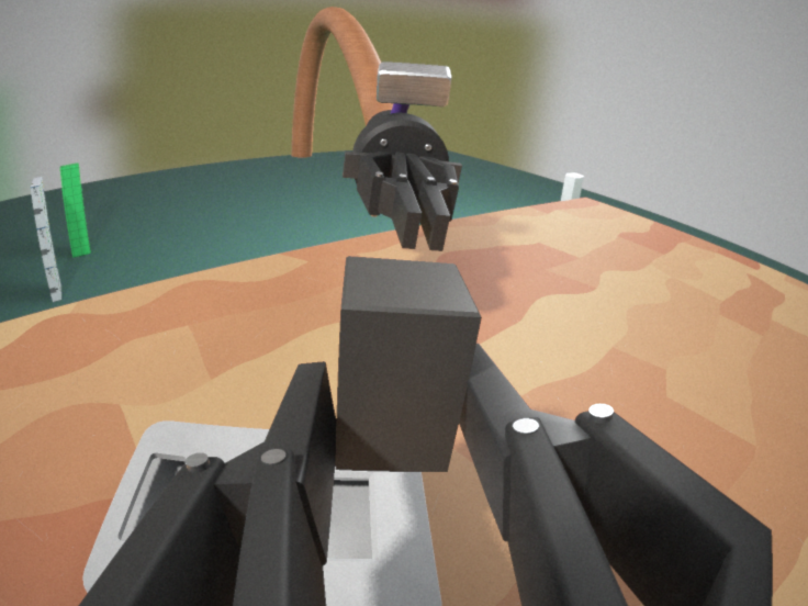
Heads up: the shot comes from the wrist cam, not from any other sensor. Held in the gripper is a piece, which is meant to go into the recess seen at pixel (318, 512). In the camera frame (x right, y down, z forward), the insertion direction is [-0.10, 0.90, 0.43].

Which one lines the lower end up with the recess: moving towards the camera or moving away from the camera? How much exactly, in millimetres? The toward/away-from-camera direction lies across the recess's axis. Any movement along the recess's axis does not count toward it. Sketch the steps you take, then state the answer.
Lower end at (388, 436), recess at (318, 512)
Gap along the axis ≈ 43.3 mm
Pushed straight in, it lands at (382, 520)
Its miss has a component of 7.3 px towards the camera
Scale that way ≈ 2.2 px/mm
Offset = 7.3 / 2.2 = 3.3 mm
Answer: Away, 3.3 mm
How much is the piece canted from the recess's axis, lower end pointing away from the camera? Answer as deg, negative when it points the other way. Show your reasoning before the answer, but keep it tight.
If it were straight, the piece would be seen about 46° from end-on
It's seen about 48° from end-on
Its top leans 48 - 46 = 2° away from the camera, so its lower end points towards the camera
Answer: -2
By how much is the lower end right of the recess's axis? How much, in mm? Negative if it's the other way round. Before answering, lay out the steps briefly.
Lower end at (388, 436), recess at (318, 512)
Gap along the axis ≈ 43.3 mm
Pushed straight in, it lands at (382, 520)
Its miss has a component of 63.7 px right
Scale that way ≈ 2.81 px/mm
Offset = 63.7 / 2.81 = 22.7 mm
Answer: +22.7
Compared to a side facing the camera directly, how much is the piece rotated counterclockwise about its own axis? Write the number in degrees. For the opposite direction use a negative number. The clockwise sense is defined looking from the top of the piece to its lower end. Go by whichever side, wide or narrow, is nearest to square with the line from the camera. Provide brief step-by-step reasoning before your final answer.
Across its lower end, its midline runs from (339, 434) to (436, 437)
Square to the camera, that would run from (340, 430) to (437, 441)
So it's rolled about 8° counterclockwise
Answer: +8
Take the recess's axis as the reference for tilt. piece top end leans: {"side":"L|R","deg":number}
{"side":"R","deg":2}
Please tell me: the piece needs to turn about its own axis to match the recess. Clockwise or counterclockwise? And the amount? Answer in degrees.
0 degrees
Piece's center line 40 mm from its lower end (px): (402, 316)
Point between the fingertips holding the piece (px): (393, 390)
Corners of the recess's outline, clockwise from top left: (273, 471), (369, 475), (372, 556), (261, 552)
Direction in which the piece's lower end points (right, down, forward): [-0.12, 0.91, 0.40]
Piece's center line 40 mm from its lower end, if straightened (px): (398, 318)
